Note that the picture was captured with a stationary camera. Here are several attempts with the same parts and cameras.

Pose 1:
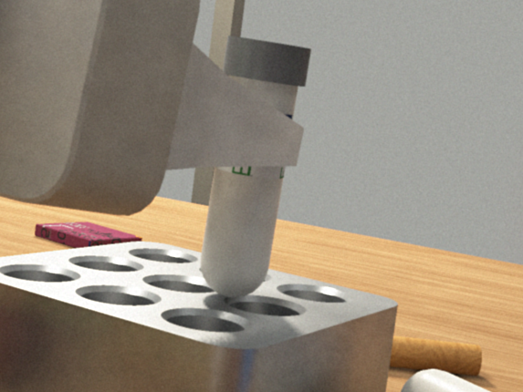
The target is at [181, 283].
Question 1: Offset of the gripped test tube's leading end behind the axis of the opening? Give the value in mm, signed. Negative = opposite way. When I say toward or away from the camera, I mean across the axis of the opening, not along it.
-12.5
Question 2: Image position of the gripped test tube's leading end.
[229, 295]

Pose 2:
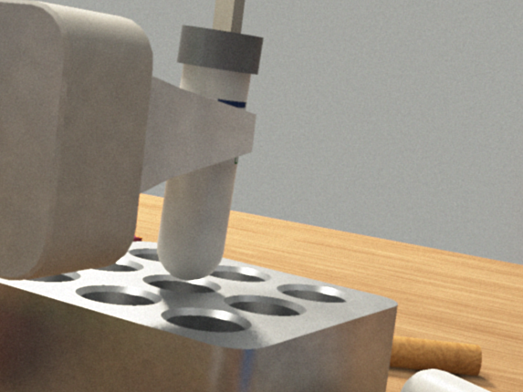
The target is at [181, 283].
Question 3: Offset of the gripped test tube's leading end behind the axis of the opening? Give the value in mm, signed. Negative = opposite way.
-2.7
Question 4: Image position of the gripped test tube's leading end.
[185, 279]

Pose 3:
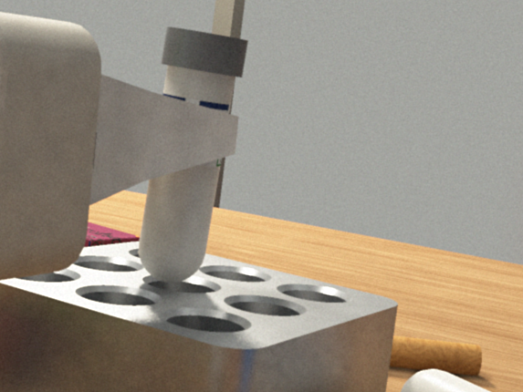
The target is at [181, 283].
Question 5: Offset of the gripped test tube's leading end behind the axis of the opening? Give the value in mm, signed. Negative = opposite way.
-2.3
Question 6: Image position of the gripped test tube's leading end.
[166, 280]

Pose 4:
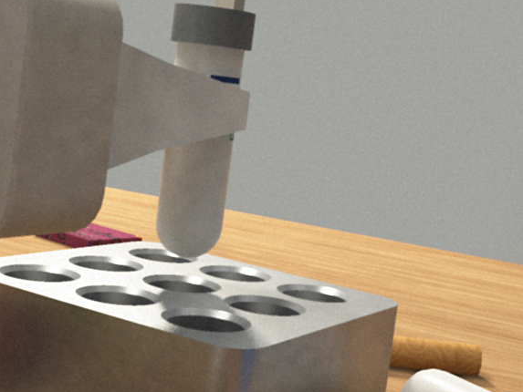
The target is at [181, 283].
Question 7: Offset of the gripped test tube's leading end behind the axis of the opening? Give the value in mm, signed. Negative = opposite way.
0.0
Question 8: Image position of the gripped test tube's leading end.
[185, 256]

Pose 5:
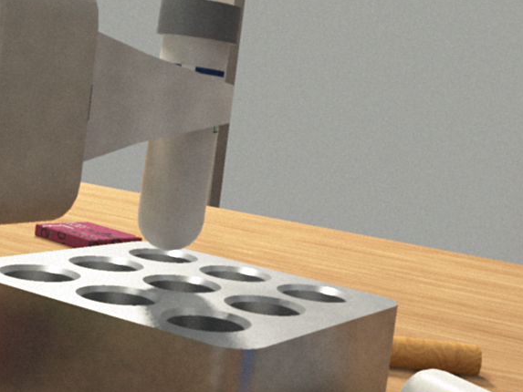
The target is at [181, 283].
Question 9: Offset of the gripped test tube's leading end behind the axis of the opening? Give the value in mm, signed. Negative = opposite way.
-0.3
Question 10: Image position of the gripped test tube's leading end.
[166, 249]

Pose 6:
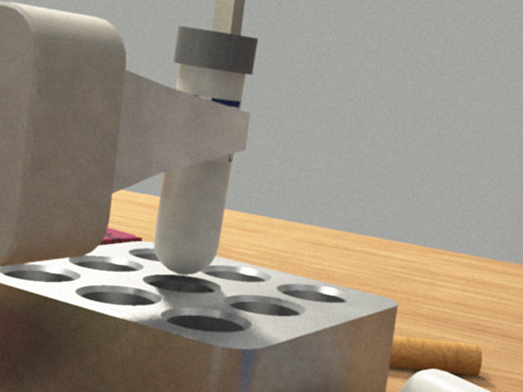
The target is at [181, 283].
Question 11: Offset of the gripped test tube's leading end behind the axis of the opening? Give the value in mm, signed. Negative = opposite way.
8.2
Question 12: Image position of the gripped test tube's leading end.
[181, 273]

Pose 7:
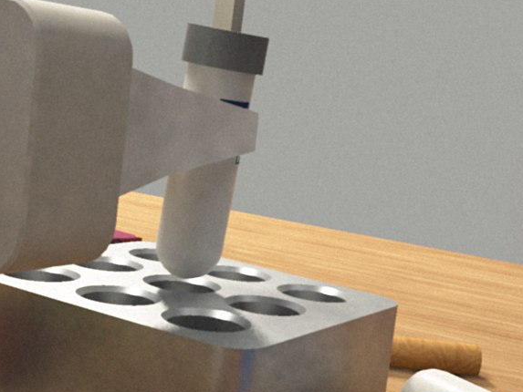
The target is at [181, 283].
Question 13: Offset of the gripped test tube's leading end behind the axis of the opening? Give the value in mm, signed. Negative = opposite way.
-3.0
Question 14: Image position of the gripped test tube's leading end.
[183, 277]
